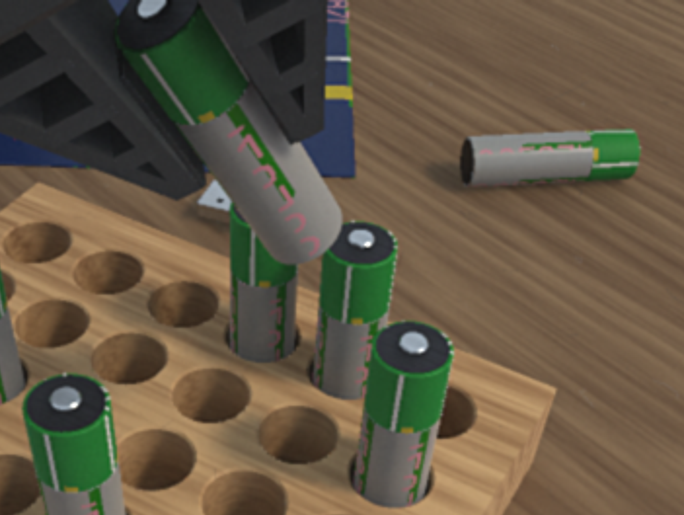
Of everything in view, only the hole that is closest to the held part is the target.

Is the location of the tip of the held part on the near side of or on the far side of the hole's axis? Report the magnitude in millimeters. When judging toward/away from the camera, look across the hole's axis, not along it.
5.1 mm to the far side
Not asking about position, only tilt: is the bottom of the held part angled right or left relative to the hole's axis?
Right
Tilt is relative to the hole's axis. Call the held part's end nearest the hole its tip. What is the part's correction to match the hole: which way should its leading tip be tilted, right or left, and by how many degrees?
Left, 25.6 degrees
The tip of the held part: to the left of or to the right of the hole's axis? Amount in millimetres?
1.1 mm left
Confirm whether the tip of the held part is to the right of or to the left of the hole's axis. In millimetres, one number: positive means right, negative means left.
-1.1
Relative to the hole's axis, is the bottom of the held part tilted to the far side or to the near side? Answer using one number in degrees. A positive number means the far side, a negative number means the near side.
15.5
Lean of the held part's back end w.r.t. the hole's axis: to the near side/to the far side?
Near side
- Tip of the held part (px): (304,231)
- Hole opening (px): (298,432)
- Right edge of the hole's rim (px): (338,434)
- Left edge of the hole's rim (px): (258,429)
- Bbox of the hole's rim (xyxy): [258, 403, 337, 462]
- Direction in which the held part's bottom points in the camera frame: [0.42, 0.41, 0.81]
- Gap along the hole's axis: 45.9 mm
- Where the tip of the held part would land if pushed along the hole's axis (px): (293,414)
